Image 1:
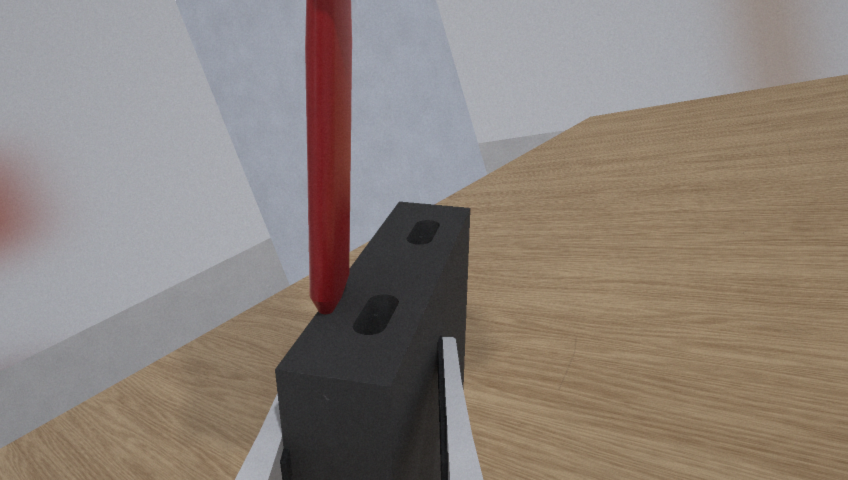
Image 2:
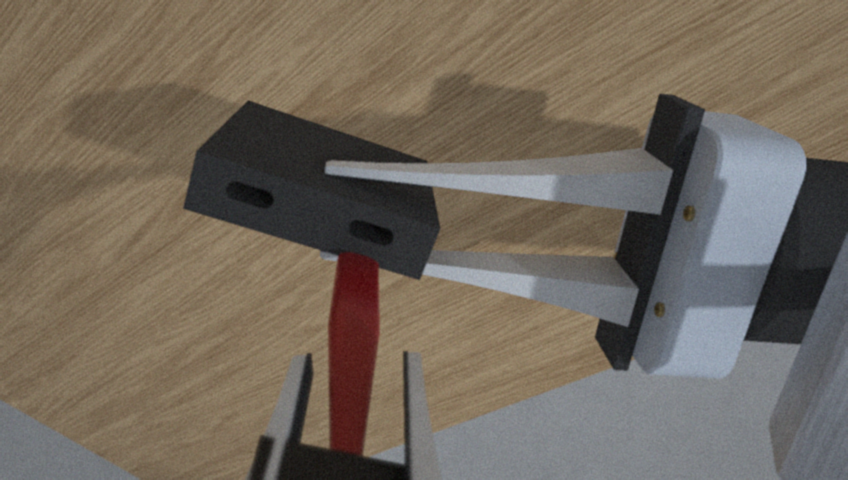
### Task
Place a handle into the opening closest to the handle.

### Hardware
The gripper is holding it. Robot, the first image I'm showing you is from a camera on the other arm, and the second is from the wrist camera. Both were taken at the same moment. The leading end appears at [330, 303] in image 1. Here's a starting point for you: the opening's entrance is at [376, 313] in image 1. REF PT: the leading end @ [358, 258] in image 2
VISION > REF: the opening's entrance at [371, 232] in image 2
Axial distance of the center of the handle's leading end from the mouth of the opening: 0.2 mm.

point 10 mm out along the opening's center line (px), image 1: [375, 263]
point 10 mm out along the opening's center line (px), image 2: [370, 246]
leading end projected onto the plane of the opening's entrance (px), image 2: [358, 257]
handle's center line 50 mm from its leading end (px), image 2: [353, 338]
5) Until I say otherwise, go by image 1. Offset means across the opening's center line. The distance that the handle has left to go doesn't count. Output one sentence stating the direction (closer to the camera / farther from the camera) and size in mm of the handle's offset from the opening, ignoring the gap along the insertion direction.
The handle is 4.1 mm farther from the camera.
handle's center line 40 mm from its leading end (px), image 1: [329, 81]
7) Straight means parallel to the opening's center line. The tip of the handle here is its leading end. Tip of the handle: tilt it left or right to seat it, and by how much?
Right by 3°
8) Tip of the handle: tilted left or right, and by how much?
Left by 3°
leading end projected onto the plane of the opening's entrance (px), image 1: [330, 304]
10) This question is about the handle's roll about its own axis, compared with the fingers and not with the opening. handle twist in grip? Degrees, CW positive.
+18°
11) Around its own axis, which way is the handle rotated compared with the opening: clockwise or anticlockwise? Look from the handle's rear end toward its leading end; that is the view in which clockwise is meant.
anticlockwise
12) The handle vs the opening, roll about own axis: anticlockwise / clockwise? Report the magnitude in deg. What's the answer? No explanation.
anticlockwise, 2°
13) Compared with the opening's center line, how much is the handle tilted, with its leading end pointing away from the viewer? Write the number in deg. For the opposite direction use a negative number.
1
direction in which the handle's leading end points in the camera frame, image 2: [-0.07, -0.35, 0.94]
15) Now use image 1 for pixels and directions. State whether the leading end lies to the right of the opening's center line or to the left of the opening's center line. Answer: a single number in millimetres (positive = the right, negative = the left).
-8.2
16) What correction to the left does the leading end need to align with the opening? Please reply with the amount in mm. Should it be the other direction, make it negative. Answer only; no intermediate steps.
-8.2
